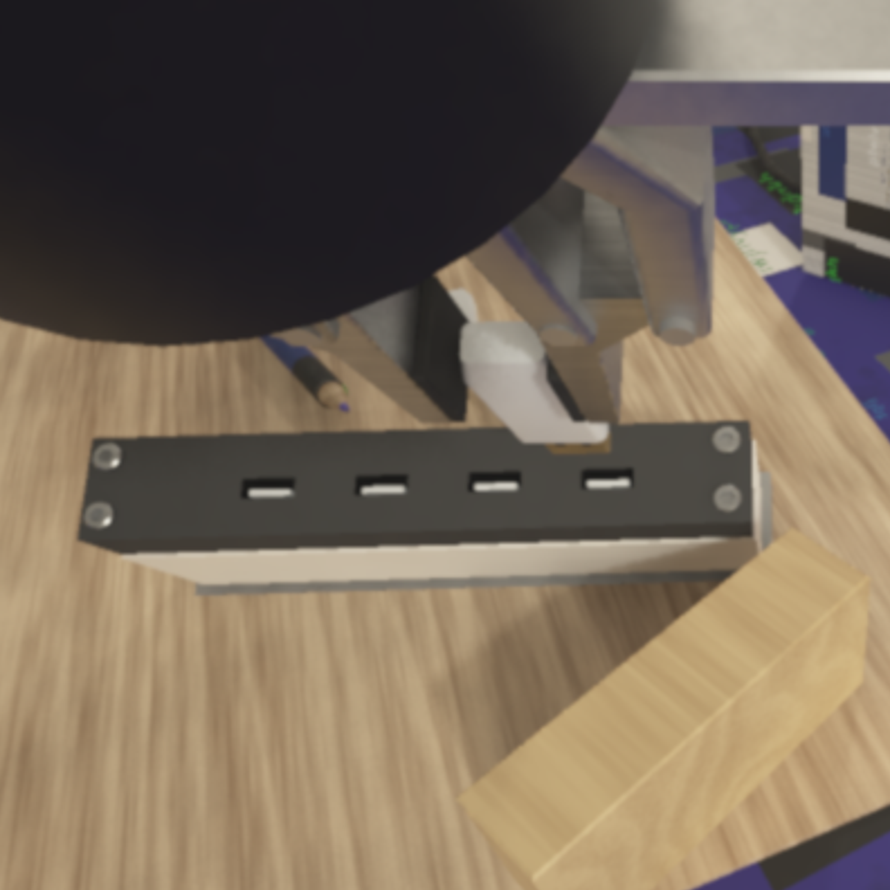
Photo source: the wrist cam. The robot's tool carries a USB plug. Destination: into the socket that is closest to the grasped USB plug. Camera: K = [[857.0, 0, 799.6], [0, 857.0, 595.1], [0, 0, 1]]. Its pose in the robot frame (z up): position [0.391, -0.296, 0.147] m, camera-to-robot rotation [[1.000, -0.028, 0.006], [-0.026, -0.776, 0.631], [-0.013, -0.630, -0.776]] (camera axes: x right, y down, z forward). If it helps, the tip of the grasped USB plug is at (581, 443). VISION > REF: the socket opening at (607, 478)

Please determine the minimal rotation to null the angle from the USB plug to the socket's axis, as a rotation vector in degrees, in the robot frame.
[-1, 1, 1]

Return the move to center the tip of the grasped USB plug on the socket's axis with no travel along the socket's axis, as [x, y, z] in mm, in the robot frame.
[-0.1, 1.1, 0.6]

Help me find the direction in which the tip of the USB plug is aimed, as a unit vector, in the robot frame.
[0.03, 0.47, -0.88]

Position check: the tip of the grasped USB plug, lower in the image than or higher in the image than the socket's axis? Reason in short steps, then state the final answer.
Tip at (581, 443), socket at (607, 478)
Gap along the axis ≈ 24.9 mm
Pushed straight in, it lands at (607, 483)
Its miss has a component of 5.0 px down in the image
Scale that way ≈ 4.02 px/mm
Offset = 5.0 / 4.02 = 1.2 mm
So: lower

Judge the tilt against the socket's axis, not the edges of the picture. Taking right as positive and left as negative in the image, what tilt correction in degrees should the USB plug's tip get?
-2°

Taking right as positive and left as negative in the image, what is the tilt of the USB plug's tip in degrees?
2°

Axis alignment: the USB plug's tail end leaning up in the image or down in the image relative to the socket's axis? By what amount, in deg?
down, 1°
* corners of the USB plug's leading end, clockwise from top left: (553, 433), (610, 433), (609, 453), (552, 454)
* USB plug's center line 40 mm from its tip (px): (512, 354)
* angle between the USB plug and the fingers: 2°
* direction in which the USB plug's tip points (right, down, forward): [0.03, 0.19, 0.98]
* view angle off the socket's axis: 23°
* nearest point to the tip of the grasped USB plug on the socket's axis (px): (581, 437)
